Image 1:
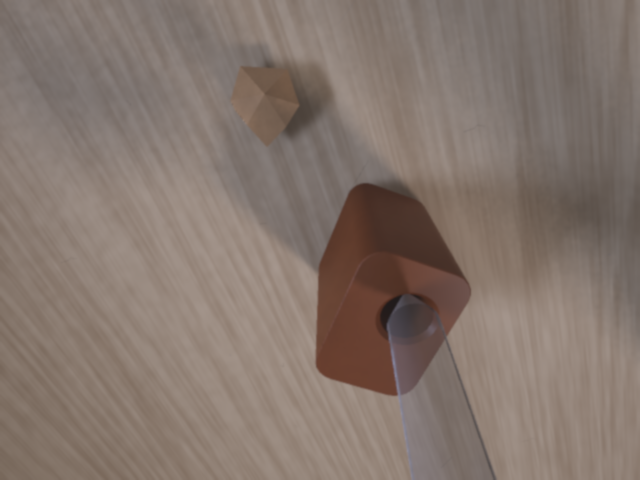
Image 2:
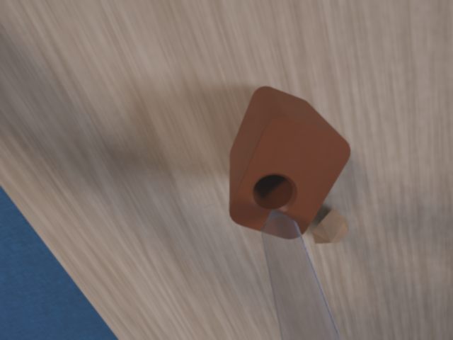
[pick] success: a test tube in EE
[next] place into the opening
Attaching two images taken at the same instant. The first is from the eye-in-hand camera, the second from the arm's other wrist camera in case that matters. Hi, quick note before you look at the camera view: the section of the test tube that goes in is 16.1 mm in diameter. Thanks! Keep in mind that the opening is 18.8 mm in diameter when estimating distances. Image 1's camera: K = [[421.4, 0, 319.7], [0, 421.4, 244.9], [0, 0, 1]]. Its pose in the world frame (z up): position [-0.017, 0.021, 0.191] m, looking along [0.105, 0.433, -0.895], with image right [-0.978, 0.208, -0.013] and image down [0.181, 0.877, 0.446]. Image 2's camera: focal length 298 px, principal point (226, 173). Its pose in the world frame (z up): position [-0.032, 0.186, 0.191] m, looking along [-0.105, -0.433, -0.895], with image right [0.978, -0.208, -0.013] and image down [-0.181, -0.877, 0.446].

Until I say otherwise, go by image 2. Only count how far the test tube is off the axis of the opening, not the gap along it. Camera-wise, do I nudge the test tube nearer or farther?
nearer
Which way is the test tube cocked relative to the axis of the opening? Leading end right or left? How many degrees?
2° left
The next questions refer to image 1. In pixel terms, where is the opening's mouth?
(407, 319)
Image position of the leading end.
(407, 298)
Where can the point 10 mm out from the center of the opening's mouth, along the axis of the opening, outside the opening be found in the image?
(412, 338)
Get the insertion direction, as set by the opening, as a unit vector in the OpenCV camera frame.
[0.01, -0.45, 0.90]
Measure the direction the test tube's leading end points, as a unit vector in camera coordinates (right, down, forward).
[0.04, -0.45, 0.89]
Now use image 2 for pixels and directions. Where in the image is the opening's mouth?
(273, 194)
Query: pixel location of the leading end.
(274, 213)
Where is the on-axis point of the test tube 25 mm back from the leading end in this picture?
(284, 248)
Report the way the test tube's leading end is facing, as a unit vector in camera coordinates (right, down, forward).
[-0.02, -0.44, 0.90]
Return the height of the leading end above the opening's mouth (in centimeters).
0.1
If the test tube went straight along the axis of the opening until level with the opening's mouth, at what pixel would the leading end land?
(274, 211)
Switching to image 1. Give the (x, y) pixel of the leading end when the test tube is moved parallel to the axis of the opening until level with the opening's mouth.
(406, 296)
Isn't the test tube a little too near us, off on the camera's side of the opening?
Yes
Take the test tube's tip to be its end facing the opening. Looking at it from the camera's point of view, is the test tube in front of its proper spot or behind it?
front
